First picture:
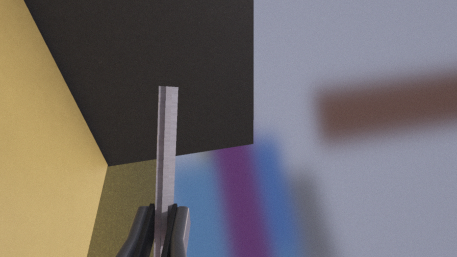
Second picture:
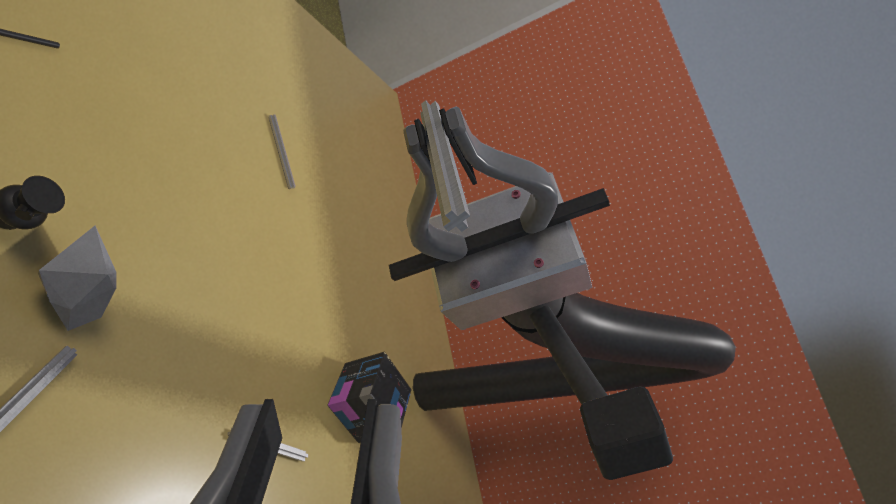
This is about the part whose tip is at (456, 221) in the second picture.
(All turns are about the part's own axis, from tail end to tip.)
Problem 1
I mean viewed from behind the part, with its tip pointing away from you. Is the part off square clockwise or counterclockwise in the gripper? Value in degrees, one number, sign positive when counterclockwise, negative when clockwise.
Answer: -16.0

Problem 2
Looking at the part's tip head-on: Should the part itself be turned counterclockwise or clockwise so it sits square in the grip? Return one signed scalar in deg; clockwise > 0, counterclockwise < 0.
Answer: +16.0

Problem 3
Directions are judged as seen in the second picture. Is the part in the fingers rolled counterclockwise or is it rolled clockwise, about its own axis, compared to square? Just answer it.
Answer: counterclockwise

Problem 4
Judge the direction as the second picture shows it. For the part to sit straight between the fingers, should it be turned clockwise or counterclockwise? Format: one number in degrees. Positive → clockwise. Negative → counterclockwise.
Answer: +16.0
